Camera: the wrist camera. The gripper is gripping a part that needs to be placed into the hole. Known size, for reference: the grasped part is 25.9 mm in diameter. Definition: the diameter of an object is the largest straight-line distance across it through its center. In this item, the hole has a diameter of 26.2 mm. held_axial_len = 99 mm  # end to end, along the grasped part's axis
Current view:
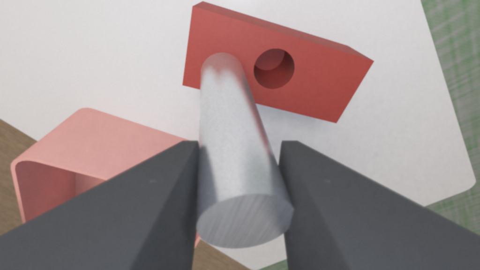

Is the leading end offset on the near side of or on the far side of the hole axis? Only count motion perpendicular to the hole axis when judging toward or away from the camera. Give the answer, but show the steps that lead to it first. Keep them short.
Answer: Leading end at [222, 74], hole at [274, 69]
Gap along the axis ≈ 8.4 mm
Pushed straight in, it lands at [223, 69]
Its miss has a component of 6.2 px to the near side
Scale that way ≈ 1.55 px/mm
Offset = 6.2 / 1.55 = 4.0 mm
So: Near side
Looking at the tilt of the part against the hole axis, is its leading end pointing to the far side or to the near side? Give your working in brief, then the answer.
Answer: Leading end at [222, 74]
50 mm back along its center line: [229, 120]
If it were straight, that would be at [214, 114]
The difference has a component of 8.1 px to the far side
At about 2.06 px/mm, that's 8.1 / 2.06 = 3.9 mm
Its rear end leans asin(3.9 / 50) = 4° that way, so its leading end points to the near side
So: Near side
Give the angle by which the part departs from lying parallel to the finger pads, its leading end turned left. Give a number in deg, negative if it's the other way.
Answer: 7
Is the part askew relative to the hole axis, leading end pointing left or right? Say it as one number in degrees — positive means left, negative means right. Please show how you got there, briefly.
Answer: Leading end at [222, 74]
50 mm back along its center line: [229, 120]
If it were straight, that would be at [214, 114]
The difference has a component of 13.7 px right
At about 2.32 px/mm, that's 13.7 / 2.32 = 5.9 mm
Its rear end leans asin(5.9 / 50) = 7° that way, so its leading end points left
So: 7
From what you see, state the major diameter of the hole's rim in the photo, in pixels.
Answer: 42
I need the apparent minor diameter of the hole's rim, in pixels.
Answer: 39
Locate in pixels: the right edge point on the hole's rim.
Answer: [294, 67]
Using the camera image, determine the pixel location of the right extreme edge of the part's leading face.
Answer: [243, 70]
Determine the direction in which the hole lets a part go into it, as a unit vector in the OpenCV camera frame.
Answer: [0.00, -0.57, 0.82]
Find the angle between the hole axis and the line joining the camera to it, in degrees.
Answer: 20
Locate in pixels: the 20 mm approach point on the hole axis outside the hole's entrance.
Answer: [278, 81]
